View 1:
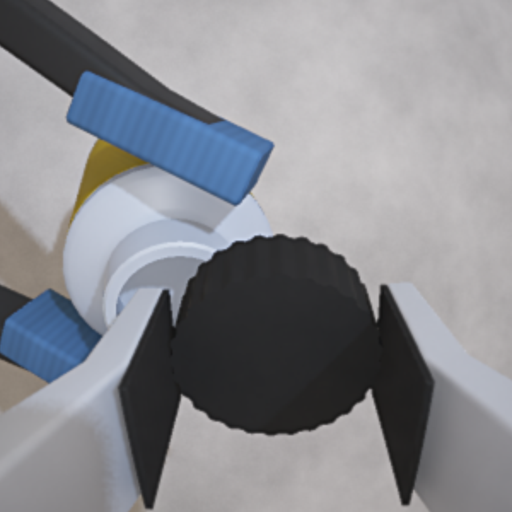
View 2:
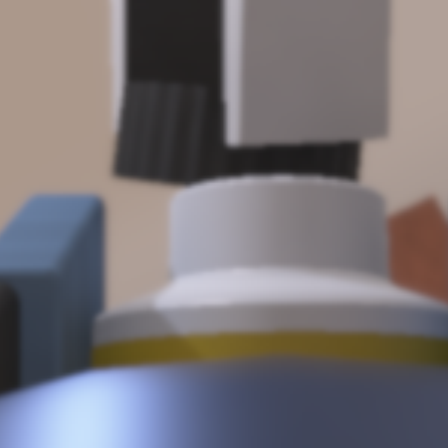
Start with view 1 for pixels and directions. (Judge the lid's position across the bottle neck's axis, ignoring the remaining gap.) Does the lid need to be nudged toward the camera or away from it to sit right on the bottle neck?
Toward it
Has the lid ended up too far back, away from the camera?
Yes
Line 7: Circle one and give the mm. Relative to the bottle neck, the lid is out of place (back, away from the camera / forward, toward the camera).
Back, away from the camera, 5.4 mm
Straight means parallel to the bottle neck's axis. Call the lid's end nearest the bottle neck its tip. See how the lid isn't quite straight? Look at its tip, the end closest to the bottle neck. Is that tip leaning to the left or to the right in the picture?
Right
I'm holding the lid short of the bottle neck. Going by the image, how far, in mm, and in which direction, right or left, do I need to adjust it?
17.3 mm, left
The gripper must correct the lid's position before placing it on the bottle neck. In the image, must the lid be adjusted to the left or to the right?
To the left
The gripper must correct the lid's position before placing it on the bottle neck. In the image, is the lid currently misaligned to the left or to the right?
To the right
